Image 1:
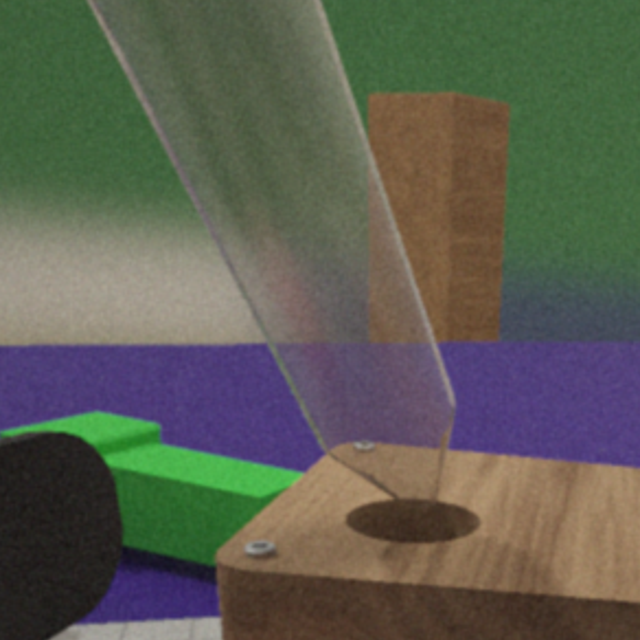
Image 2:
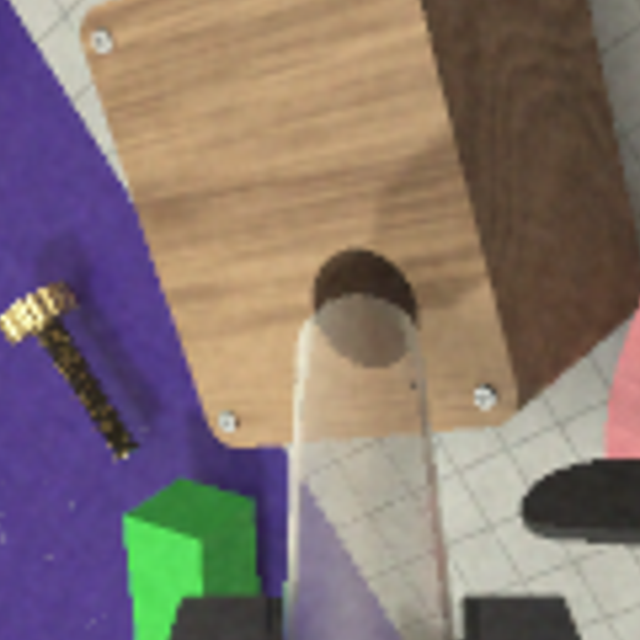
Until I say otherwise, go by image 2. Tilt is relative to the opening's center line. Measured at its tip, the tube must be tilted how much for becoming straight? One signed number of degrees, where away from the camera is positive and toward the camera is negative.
-26°
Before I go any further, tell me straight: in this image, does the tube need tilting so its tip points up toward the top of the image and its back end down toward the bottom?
No
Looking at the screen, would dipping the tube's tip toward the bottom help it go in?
Yes
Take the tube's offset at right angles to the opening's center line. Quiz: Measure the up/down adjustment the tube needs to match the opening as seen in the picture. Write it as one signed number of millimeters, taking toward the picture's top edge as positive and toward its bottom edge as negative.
-0.8 mm
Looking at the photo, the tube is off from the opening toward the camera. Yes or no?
Yes
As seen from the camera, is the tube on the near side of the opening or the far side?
near
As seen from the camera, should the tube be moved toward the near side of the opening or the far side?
far
